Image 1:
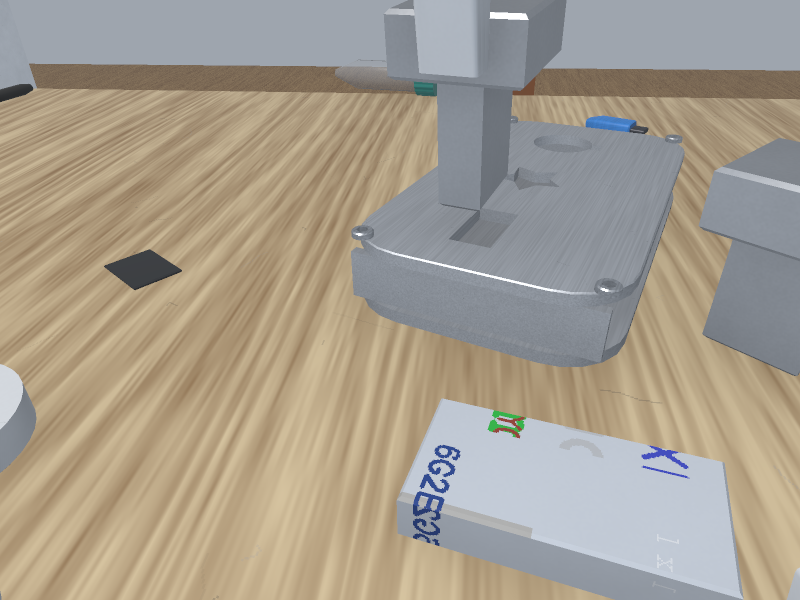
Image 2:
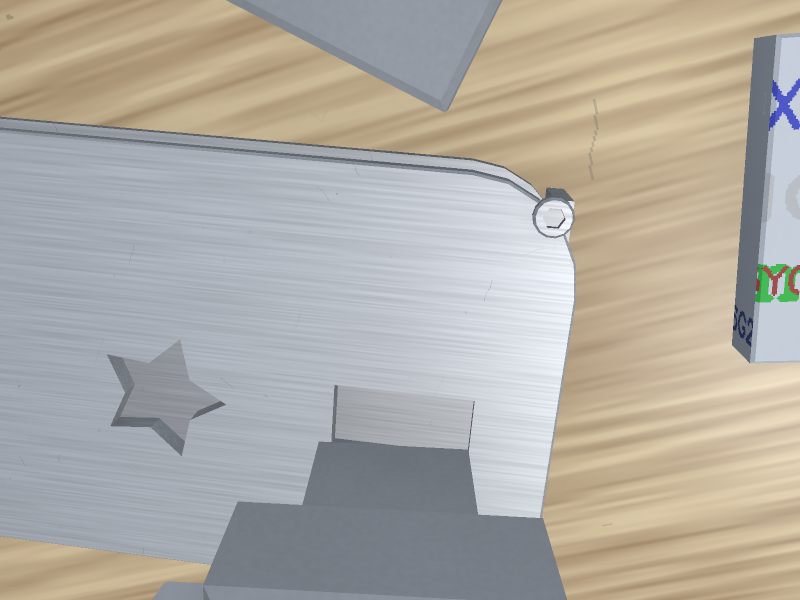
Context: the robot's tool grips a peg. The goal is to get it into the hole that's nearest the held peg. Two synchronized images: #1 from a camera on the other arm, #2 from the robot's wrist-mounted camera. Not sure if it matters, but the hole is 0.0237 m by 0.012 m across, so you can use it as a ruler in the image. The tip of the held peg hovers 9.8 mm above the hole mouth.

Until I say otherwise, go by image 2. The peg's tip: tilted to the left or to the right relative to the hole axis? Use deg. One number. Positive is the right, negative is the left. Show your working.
Tip at [391, 475]
20 mm back along its center line: [387, 554]
If it were straight, that would be at [375, 553]
The difference has a component of 12.2 px to the right
At about 7.57 px/mm, that's 12.2 / 7.57 = 1.6 mm
Its back end leans asin(1.6 / 20) = 5° that way, so its tip points to the left
Answer: -5
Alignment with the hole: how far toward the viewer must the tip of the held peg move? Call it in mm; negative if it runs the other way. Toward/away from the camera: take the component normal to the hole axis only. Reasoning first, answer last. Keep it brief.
Image 2: tip at [391, 475], hole at [401, 425]
Image 1: tip at [474, 191], hole at [485, 226]
Let g be the gap along the axis, d the offset away from image 2's camera, and s the offset to the right in image 2
s ≈ 0.2 mm
In image 2 it looks 8.0 mm out along the axis: 0.46 g + 0.89 d = 8.0
In image 1 it looks 9.5 mm out along the axis: 0.91 g + 0.18 d - 0.38 s = 9.5
Solving: g = 9.7 mm, d = 4.0 mm
Answer: 4.0
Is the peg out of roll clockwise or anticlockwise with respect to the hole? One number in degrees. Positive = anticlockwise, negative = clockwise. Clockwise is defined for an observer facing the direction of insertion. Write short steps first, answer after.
Across its tip, its midline runs from [324, 471] to [459, 478]
Matched to the hole, that would run from [324, 469] to [459, 480]
So it's rolled about 2° anticlockwise
Answer: 2
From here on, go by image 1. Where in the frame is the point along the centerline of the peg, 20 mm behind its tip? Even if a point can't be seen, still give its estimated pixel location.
[476, 120]
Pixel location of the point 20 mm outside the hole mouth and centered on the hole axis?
[489, 157]
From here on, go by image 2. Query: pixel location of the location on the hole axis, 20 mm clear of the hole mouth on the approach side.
[387, 488]
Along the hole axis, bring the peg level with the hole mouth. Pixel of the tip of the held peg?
[398, 445]
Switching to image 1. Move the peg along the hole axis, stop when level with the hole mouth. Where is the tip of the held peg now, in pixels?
[472, 223]
